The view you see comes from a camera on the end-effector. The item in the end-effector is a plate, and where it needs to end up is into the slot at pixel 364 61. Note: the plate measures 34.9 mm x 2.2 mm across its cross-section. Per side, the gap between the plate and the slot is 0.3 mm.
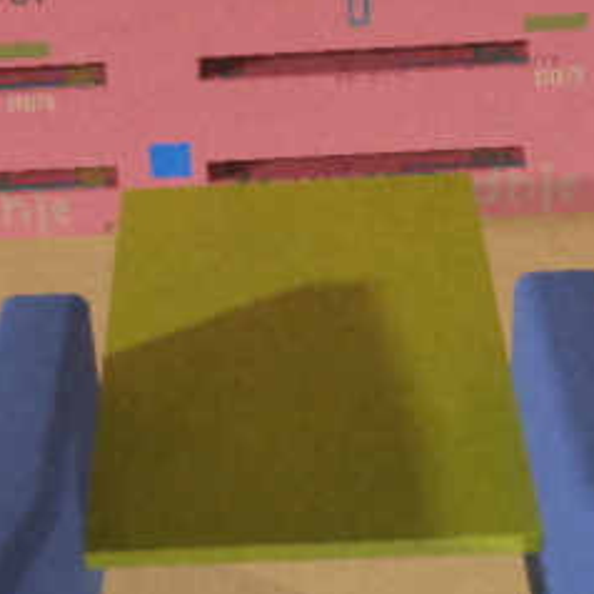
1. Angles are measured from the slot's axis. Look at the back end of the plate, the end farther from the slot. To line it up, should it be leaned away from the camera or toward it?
Toward it
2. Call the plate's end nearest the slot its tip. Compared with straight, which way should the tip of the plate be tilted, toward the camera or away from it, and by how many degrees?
Away from the camera, 2°
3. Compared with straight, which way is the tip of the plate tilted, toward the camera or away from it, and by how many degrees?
Toward the camera, 2°
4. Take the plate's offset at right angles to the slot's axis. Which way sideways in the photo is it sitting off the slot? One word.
left
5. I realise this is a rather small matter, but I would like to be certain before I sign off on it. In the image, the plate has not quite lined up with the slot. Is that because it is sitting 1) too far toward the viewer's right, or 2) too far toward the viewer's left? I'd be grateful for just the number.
2
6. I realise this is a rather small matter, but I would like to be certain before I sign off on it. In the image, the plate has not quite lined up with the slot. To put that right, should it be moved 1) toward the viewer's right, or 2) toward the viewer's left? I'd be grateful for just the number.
1
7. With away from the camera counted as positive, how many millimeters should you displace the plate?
-5.0 mm
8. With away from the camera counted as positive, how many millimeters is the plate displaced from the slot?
5.0 mm
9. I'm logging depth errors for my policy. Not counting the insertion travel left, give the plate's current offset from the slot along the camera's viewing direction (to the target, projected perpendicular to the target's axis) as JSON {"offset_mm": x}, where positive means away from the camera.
{"offset_mm": 5.0}
